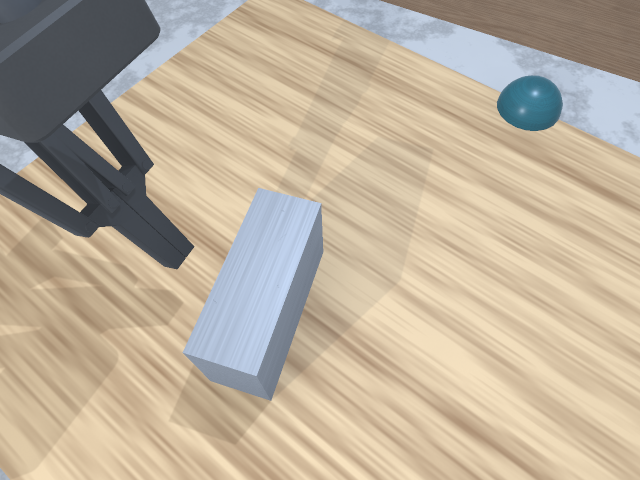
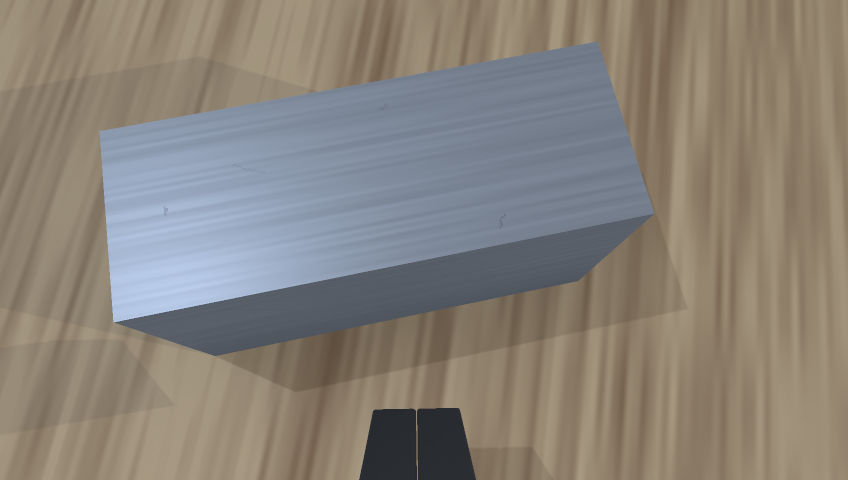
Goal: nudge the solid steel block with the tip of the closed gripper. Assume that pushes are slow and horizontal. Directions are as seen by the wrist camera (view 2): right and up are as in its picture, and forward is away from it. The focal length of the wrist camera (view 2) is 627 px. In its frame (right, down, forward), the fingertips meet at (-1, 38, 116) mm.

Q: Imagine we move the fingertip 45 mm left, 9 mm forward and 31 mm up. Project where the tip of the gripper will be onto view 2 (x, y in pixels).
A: (190, 273)

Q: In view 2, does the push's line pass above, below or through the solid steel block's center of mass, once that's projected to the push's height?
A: Below it

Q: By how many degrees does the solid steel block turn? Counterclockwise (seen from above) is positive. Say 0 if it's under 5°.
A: -16

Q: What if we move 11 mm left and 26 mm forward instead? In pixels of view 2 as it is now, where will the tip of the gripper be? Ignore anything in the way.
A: (367, 406)

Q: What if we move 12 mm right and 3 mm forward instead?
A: (477, 437)

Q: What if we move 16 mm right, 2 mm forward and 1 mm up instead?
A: (501, 432)

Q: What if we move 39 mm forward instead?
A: (418, 392)

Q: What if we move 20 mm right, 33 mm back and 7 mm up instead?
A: (565, 470)

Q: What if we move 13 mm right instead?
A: (488, 443)
